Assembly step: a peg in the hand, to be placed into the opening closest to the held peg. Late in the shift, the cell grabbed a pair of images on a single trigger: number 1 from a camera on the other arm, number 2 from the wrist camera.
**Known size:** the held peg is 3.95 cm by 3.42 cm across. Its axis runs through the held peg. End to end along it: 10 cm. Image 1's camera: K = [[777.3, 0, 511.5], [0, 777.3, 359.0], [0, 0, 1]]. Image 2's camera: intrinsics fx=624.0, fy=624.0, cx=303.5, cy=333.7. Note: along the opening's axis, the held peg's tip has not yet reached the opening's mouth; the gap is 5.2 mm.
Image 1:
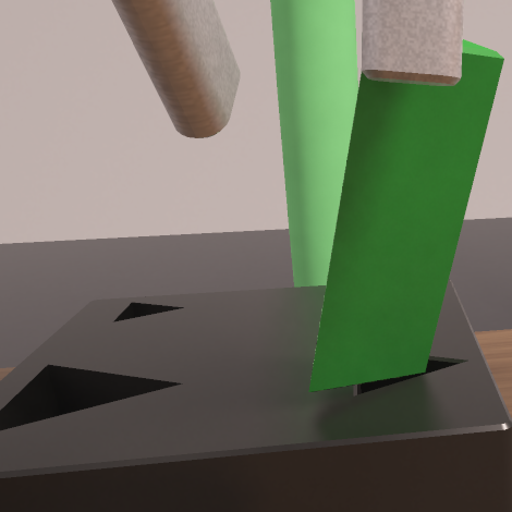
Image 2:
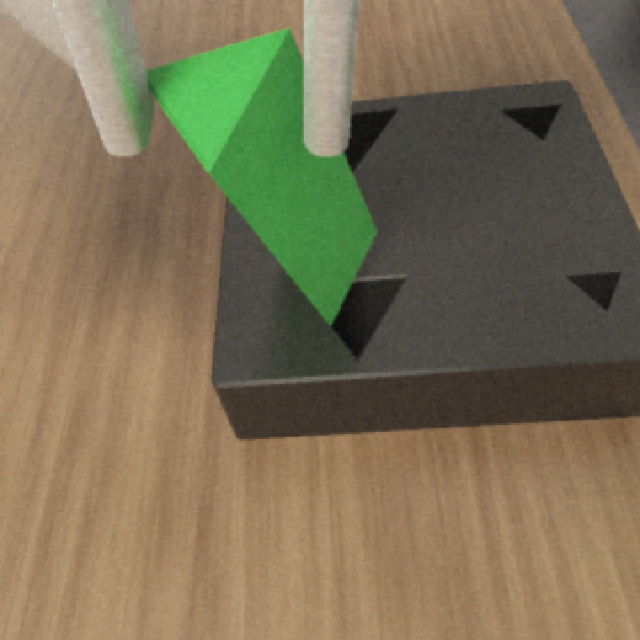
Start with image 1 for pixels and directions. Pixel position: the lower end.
(351,364)

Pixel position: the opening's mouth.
(393,366)

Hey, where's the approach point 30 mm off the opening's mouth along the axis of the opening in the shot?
(386,276)

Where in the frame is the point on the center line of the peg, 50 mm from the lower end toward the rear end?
(380,215)

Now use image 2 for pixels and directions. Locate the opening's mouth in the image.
(353,304)

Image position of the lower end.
(328,270)

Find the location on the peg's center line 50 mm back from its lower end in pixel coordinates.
(282,199)

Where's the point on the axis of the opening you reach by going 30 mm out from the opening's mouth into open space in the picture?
(350,247)

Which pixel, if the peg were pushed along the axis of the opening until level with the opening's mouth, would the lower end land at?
(328,279)

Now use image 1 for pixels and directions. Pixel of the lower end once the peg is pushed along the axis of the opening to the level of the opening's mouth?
(353,379)

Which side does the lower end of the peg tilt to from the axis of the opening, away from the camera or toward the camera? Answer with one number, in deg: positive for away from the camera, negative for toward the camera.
13

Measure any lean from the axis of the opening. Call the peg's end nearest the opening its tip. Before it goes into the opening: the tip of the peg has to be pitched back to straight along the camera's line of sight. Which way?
Toward the lens

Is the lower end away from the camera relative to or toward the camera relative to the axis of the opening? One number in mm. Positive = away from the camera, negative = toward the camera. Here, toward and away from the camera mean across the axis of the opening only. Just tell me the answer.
-8.3

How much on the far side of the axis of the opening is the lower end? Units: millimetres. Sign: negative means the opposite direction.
-8.3

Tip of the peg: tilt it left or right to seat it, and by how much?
Right by 14°

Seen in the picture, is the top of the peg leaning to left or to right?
right

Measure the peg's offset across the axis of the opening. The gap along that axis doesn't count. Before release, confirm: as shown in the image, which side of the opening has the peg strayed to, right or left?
Left

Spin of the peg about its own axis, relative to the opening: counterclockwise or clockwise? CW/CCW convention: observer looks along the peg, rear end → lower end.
Clockwise
